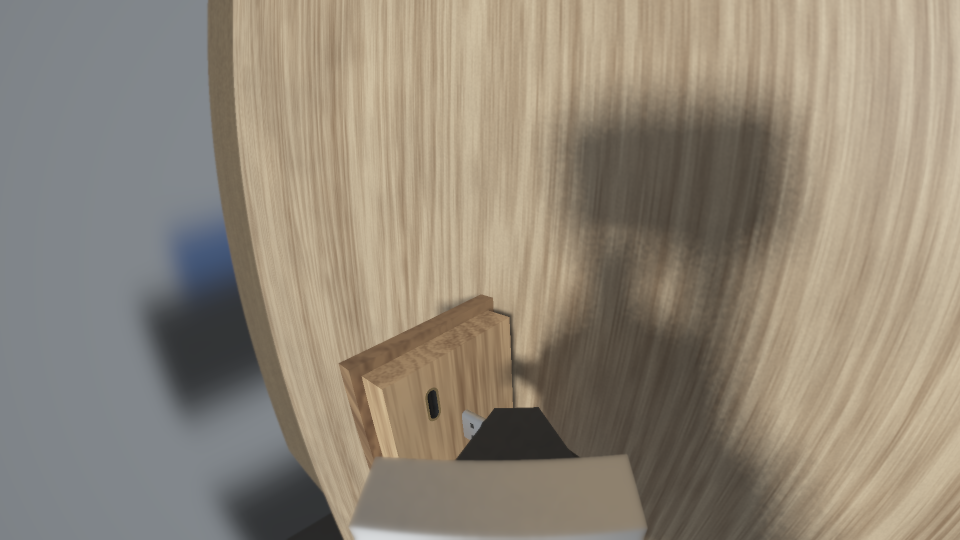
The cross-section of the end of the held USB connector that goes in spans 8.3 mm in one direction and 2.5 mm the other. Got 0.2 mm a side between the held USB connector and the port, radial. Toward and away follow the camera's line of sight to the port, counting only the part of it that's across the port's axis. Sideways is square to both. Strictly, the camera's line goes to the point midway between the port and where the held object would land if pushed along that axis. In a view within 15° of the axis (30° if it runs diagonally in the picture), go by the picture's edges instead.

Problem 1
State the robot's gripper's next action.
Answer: It's lined up and straight, so slide it straight in.
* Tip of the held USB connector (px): [465, 423]
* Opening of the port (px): [433, 404]
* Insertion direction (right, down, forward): [-0.74, -0.18, 0.65]
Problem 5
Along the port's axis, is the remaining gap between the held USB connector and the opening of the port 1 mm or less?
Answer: No
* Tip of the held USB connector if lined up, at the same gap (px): [465, 423]
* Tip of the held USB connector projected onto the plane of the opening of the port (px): [433, 404]
